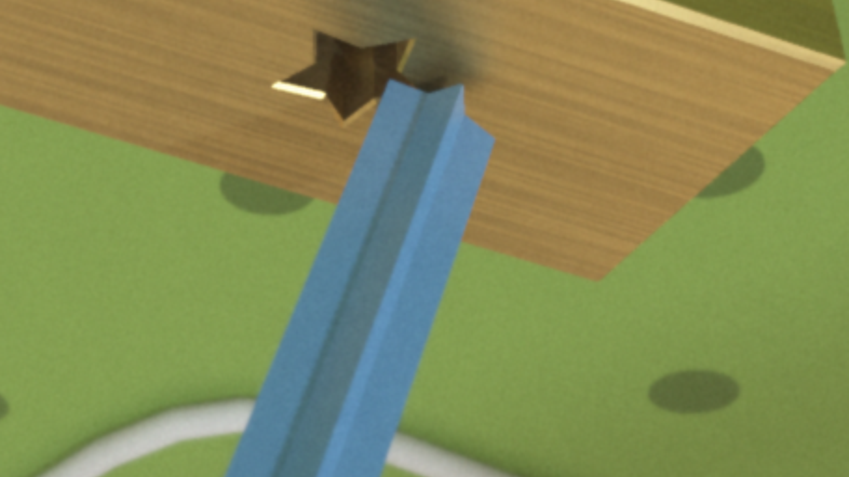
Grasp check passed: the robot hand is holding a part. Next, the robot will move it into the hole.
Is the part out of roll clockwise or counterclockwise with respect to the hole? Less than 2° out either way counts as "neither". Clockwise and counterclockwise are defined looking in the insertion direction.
Counterclockwise

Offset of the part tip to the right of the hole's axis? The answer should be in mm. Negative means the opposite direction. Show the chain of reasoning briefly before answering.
Leading end at (435, 115), hole at (354, 77)
Gap along the axis ≈ 1.1 mm
Pushed straight in, it lands at (435, 101)
Its miss has a component of 80.0 px right
Scale that way ≈ 15.8 px/mm
Offset = 80.0 / 15.8 = 5.1 mm
So: +5.1

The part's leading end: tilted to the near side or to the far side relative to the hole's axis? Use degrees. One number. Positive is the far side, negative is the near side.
+10

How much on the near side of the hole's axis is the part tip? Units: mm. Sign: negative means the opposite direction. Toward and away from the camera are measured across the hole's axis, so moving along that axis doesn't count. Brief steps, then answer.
Leading end at (435, 115), hole at (354, 77)
Gap along the axis ≈ 1.1 mm
Pushed straight in, it lands at (435, 101)
Its miss has a component of 25.4 px to the far side
Scale that way ≈ 9.75 px/mm
Offset = 25.4 / 9.75 = 2.6 mm
So: -2.6

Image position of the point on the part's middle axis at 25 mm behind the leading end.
(323, 410)

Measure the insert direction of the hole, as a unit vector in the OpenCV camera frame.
[0.10, -0.75, 0.65]

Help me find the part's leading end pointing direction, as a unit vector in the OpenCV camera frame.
[0.39, -0.61, 0.69]

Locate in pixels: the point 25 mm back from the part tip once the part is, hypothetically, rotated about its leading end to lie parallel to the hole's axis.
(450, 471)
